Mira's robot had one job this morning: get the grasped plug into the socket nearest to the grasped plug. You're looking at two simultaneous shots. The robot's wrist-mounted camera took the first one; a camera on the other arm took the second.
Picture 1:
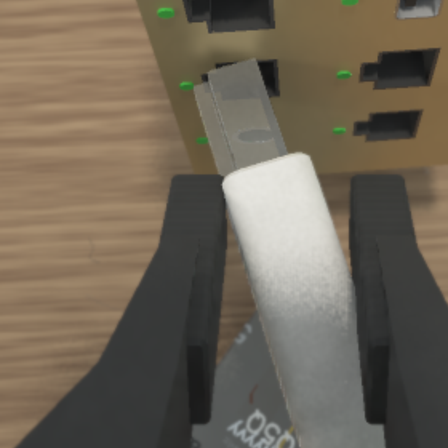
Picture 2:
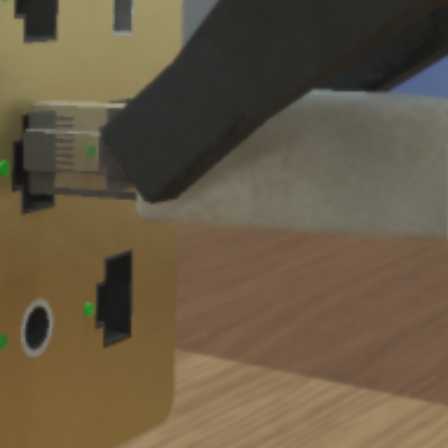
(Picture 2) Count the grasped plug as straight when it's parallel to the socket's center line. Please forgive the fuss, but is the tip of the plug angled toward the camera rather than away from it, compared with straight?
Yes
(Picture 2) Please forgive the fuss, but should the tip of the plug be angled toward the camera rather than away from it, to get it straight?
No
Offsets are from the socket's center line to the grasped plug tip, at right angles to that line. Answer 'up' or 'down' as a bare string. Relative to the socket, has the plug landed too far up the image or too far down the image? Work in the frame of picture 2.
up
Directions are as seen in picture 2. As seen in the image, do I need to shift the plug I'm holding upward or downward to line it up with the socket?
downward
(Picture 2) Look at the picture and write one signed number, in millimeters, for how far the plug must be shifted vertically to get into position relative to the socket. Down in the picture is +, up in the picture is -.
+2 mm
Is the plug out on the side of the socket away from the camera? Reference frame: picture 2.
No
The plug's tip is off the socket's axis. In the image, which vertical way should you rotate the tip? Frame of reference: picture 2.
Up
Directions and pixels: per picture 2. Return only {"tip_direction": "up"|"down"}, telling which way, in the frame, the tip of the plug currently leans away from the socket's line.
{"tip_direction": "down"}
